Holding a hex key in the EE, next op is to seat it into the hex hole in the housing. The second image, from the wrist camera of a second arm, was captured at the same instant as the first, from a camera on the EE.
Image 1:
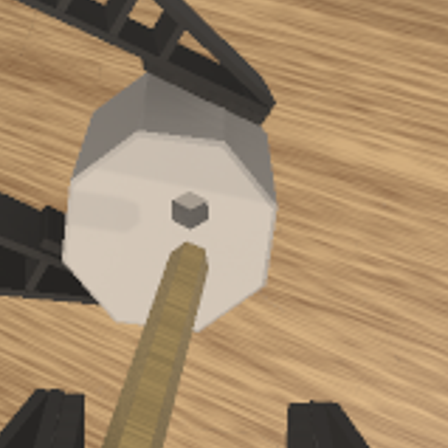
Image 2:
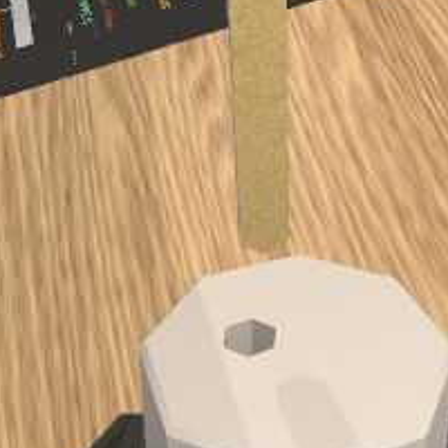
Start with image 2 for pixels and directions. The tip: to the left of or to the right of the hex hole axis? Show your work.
Tip at (263,238), hex hole at (249,337)
Gap along the axis ≈ 13.4 mm
Pushed straight in, it lands at (264,330)
Its miss has a component of 14.5 px to the right
Scale that way ≈ 8.15 px/mm
Offset = 14.5 / 8.15 = 1.8 mm
Answer: right

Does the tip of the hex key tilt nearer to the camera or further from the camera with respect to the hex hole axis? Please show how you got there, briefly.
If it were straight, the hex key would be seen about 57° from end-on
It's seen about 50° from end-on
Its tail end leans 57 - 50 = 7° nearer to the camera, so its tip points further from the camera
Answer: further

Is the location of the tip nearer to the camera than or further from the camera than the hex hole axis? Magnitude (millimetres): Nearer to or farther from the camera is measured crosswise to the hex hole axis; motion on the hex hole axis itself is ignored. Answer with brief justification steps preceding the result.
Image 2: tip at (263,238), hex hole at (249,337)
Image 1: tip at (189,259), hex hole at (189,210)
Let g be the gap along the axis, d the offset away from image 2's camera, and s the offset to the right in image 2
s ≈ 1.8 mm
In image 2 it looks 11.0 mm out along the axis: 0.77 g + 0.64 d - 0.01 s = 11.0
In image 1 it looks 0.3 mm across the axis (right is positive): 0.92 d - 0.4 s = 0.3
Solving: g = 13.4 mm, d = 1.1 mm
Answer: 1.1 mm further
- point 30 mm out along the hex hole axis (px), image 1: (185,303)
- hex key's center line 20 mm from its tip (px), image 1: (171,319)
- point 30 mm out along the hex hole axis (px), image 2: (246,113)
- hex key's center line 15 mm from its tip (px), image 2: (260,130)
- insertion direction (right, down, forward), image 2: [-0.01, 0.93, 0.36]
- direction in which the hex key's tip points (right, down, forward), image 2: [0.00, 0.88, 0.48]
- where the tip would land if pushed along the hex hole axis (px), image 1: (191,221)

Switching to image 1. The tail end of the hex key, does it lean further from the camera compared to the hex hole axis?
no

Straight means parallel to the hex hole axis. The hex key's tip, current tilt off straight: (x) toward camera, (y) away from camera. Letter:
y

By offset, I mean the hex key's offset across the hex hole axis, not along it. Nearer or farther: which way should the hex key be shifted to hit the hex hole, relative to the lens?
Nearer

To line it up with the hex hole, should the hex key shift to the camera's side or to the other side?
the camera's side
